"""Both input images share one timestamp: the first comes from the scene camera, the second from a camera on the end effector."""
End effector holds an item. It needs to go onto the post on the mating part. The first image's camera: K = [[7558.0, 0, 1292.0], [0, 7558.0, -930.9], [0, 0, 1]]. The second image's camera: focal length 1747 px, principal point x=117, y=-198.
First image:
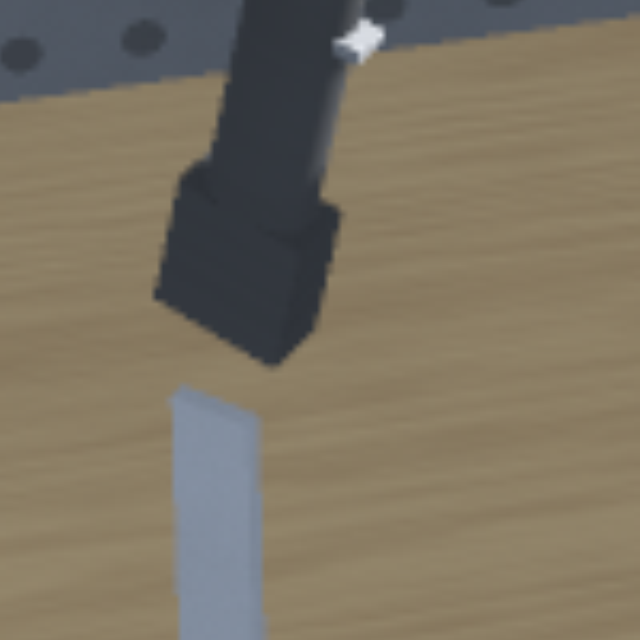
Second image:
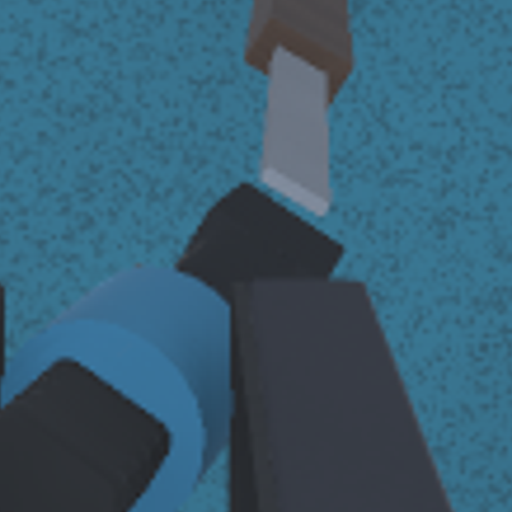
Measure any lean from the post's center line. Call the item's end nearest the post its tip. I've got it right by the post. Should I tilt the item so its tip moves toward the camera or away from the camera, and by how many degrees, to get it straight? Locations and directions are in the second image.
Tip toward the camera, 6°
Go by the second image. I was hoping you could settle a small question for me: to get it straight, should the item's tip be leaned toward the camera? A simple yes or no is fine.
Yes
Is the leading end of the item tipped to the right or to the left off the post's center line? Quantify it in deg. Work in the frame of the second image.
11 deg right
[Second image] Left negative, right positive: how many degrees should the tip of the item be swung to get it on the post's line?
-11°
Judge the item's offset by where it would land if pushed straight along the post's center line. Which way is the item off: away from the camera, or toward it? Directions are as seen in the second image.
away
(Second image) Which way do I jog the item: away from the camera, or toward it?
toward
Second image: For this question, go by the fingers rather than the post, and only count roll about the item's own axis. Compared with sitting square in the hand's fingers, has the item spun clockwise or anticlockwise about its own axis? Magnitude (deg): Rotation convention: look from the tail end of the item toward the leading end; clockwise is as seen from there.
31 deg clockwise
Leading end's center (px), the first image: x=234, y=315
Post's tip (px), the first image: x=214, y=405
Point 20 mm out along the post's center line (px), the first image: x=209, y=218
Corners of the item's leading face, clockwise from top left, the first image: x=150, y=299, x=195, y=257, x=317, y=330, x=273, y=373
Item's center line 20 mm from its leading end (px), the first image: x=271, y=146
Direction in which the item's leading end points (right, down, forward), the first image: [-0.23, 0.79, 0.56]
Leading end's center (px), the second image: x=279, y=239
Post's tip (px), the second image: x=295, y=192
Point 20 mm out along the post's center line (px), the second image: x=293, y=254
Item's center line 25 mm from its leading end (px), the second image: x=222, y=298
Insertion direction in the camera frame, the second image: [0.11, -0.08, 0.99]
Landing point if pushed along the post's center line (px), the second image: x=280, y=216
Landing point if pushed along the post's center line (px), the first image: x=236, y=384
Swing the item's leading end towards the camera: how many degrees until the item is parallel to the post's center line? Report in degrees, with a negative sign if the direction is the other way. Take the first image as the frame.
+7
